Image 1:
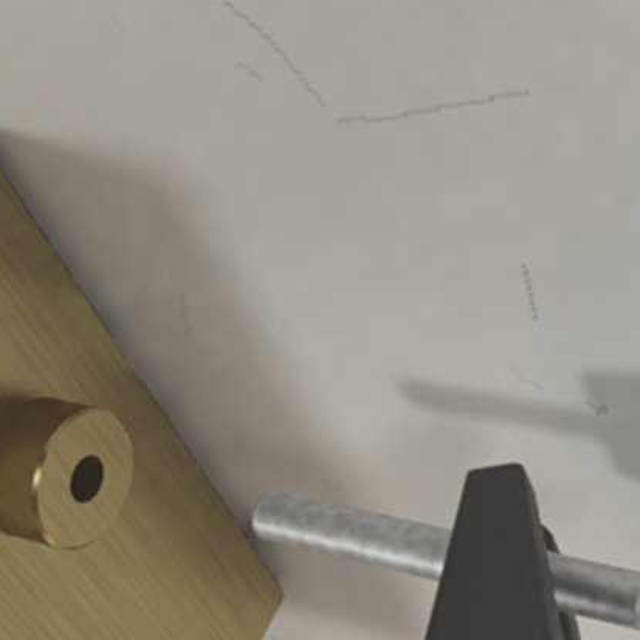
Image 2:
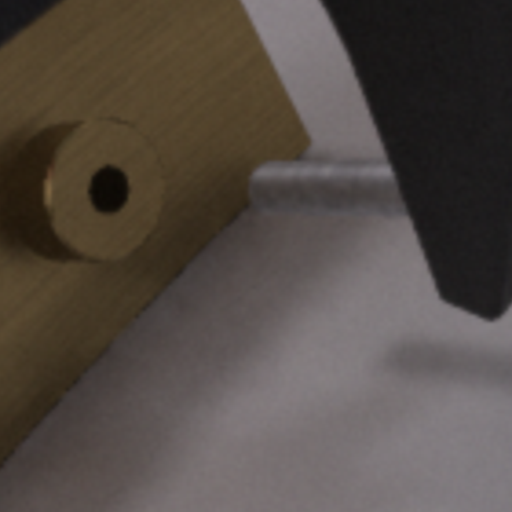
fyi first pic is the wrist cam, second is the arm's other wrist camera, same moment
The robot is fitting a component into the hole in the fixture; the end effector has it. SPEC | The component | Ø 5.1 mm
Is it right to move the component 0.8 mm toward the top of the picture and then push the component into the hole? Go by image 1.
Not yet. That move goes the wrong way. Move the component 0.8 mm toward the bottom of the picture. Then slide it straight in.
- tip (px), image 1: [262, 512]
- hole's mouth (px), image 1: [87, 479]
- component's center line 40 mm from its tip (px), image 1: [616, 595]
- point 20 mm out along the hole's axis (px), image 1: [230, 513]
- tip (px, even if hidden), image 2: [263, 188]
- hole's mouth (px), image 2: [109, 189]
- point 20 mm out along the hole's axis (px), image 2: [231, 185]
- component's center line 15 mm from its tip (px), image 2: [382, 187]
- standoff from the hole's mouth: 23.9 mm
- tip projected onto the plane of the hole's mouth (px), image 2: [114, 192]
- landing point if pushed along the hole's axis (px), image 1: [89, 472]
